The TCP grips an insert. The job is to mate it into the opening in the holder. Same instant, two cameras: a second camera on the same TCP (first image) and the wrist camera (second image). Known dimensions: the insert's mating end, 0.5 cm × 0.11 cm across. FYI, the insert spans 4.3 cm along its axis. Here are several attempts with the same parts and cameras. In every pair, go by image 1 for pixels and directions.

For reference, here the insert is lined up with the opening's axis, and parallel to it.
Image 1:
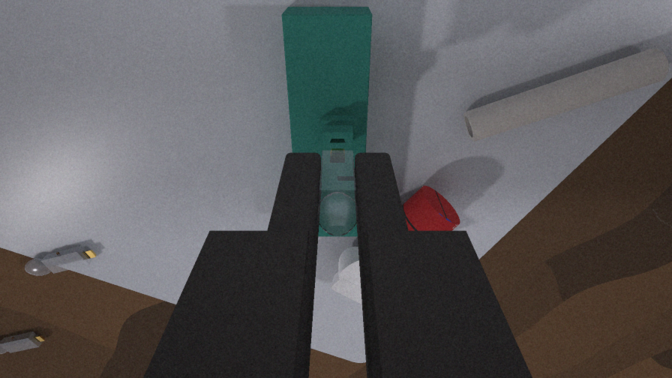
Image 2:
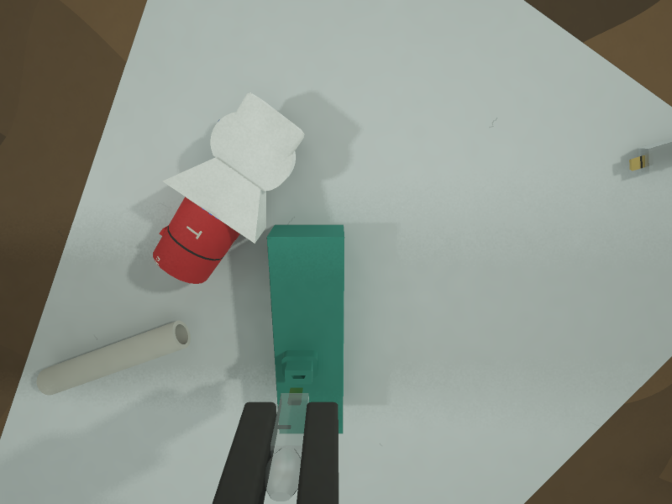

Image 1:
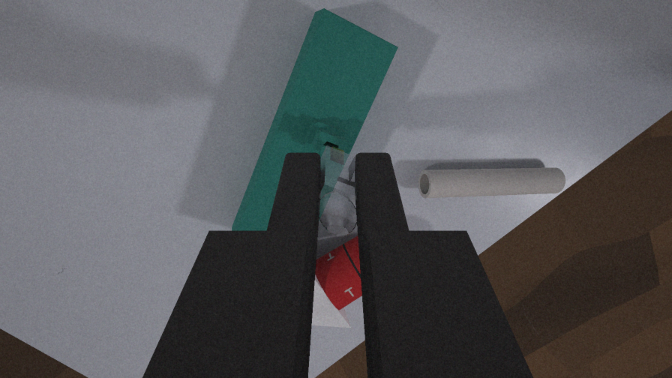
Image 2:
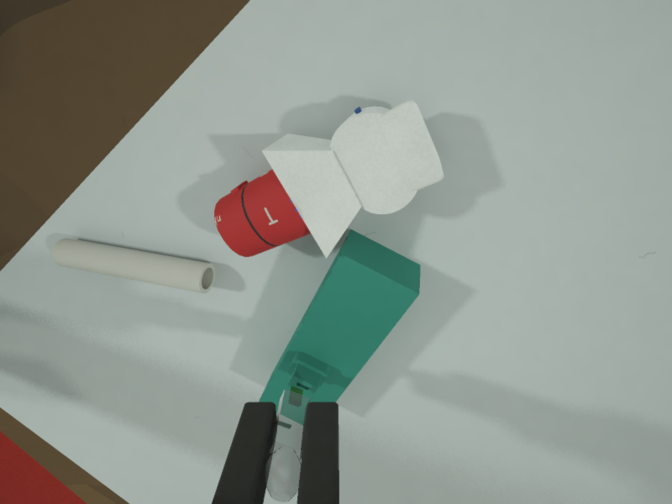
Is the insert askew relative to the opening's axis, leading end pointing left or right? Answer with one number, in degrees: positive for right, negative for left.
+12
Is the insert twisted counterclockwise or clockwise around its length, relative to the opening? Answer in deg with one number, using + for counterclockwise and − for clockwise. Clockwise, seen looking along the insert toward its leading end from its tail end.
+2
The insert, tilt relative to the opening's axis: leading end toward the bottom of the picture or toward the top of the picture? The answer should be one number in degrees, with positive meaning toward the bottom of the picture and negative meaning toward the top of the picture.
-11
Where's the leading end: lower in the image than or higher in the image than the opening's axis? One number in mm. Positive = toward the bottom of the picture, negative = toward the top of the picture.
+0.9
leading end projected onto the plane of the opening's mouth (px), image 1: (336, 147)
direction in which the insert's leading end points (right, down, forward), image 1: [0.00, -0.55, 0.84]

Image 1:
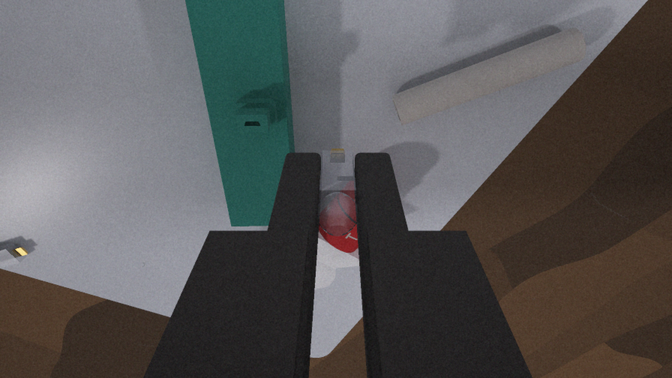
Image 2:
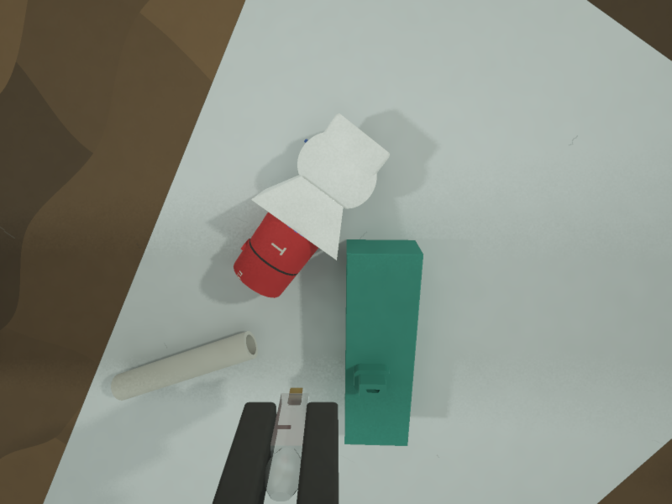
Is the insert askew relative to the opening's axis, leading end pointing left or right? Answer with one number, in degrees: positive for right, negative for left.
+2
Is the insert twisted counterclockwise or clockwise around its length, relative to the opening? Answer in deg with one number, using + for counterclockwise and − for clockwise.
0
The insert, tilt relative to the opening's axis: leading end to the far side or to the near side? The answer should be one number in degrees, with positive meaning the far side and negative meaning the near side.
-1
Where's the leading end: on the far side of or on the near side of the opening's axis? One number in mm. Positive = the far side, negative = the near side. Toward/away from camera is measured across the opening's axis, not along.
+0.7
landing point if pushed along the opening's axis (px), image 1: (336, 139)
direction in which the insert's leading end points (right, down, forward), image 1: [0.00, -0.55, 0.84]
